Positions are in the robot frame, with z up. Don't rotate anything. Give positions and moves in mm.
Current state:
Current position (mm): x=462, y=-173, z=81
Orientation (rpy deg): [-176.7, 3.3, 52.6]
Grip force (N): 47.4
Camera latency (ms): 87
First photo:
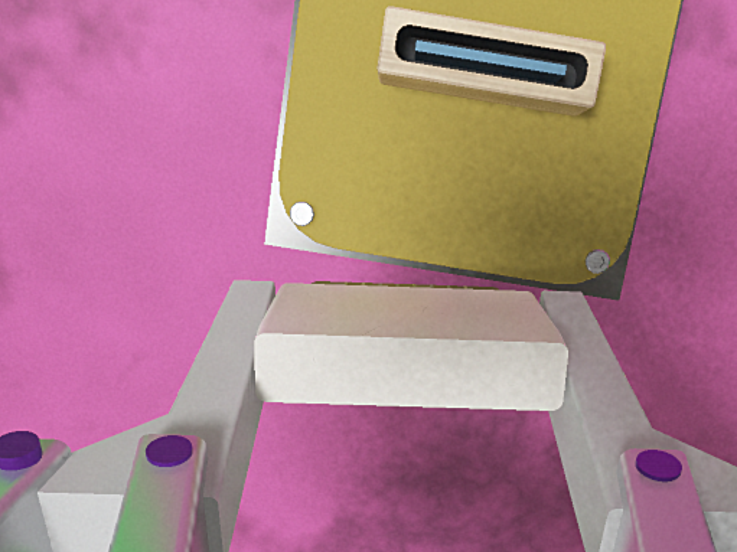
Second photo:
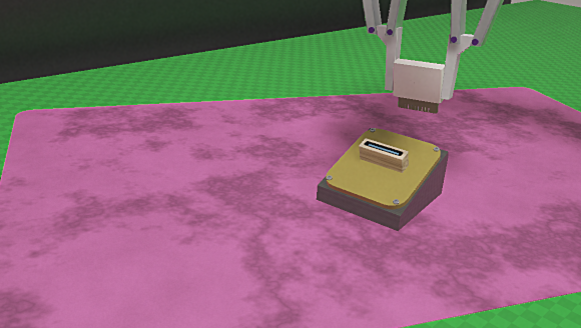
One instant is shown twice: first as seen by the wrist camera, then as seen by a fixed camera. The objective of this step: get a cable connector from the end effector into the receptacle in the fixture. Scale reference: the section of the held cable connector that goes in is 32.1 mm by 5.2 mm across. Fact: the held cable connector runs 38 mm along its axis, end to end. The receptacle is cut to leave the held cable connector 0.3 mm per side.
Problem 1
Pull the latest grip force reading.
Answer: 47.4 N
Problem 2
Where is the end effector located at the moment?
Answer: x=462, y=-173, z=81
